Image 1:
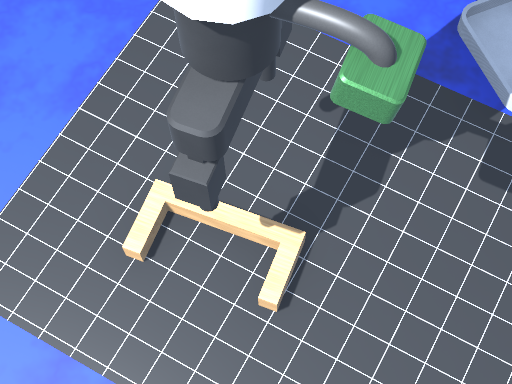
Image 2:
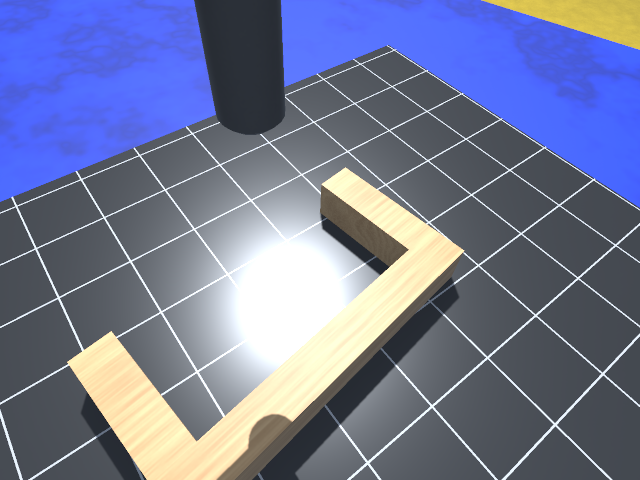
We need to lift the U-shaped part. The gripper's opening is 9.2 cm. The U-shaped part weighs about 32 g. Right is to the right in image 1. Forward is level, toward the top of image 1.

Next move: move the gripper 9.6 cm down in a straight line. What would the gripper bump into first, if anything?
The table
